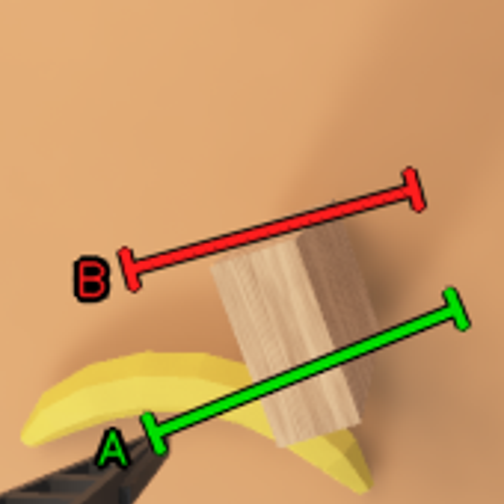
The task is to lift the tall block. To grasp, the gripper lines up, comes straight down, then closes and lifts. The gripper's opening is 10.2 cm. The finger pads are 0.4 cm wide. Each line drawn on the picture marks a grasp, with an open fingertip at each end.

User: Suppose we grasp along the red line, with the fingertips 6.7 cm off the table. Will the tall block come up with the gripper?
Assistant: Yes.
